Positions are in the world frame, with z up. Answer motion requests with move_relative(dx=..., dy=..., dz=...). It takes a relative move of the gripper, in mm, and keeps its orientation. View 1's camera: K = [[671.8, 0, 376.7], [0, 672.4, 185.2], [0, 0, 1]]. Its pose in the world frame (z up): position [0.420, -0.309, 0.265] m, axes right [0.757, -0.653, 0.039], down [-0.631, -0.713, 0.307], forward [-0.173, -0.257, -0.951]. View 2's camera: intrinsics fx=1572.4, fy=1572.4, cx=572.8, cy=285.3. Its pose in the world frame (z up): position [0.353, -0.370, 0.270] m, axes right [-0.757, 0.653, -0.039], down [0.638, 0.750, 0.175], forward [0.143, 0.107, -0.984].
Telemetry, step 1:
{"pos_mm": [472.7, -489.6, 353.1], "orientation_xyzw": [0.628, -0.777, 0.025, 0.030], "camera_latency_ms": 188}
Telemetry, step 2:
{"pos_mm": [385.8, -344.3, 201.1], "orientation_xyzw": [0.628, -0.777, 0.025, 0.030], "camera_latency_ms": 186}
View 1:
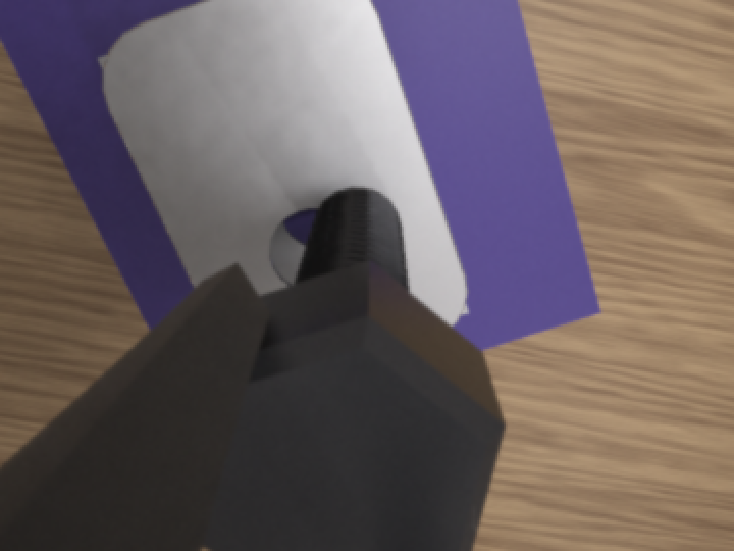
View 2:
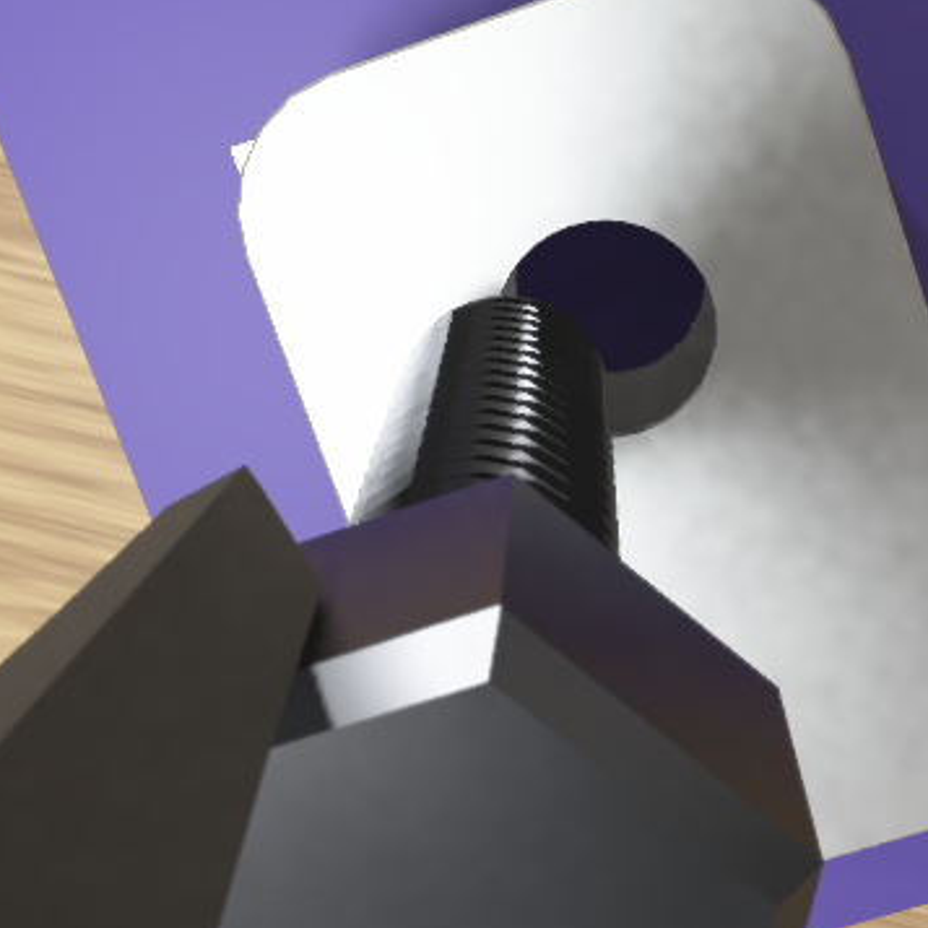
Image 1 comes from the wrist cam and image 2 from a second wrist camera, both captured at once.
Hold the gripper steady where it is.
move_relative(dx=0.0, dy=0.0, dz=0.0)
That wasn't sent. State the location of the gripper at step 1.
[472.7, -489.6, 353.1]
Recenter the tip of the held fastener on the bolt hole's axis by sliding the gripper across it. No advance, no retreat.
move_relative(dx=-11.0, dy=1.7, dz=0.0)
